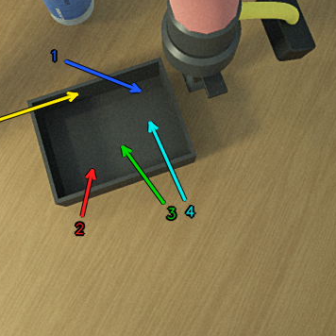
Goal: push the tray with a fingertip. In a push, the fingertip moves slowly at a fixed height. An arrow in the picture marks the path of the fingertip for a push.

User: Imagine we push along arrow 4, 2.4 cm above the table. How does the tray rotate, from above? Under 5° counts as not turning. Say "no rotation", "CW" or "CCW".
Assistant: CCW
